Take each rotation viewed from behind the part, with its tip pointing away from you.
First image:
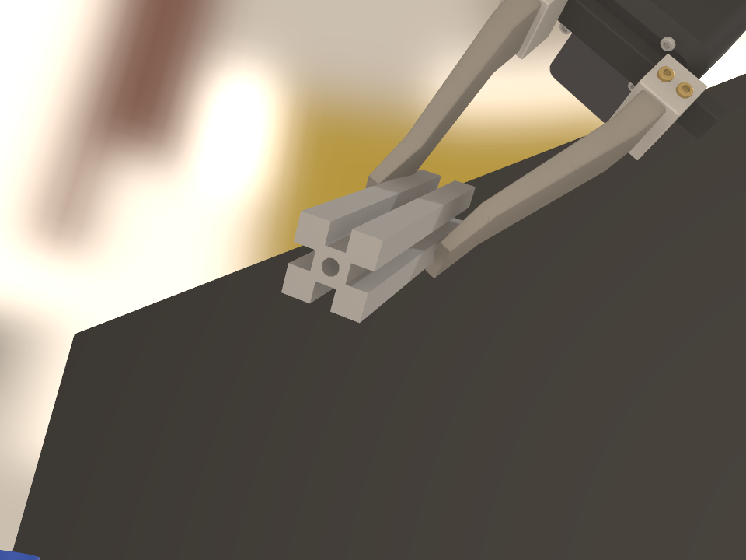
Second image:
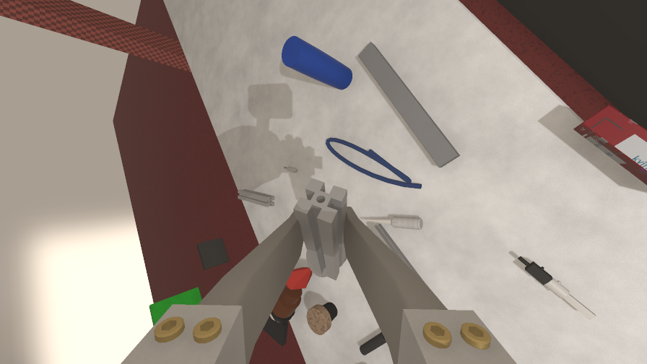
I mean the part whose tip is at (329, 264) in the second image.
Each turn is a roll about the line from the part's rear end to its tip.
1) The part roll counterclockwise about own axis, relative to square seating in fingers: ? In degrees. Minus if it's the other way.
-23
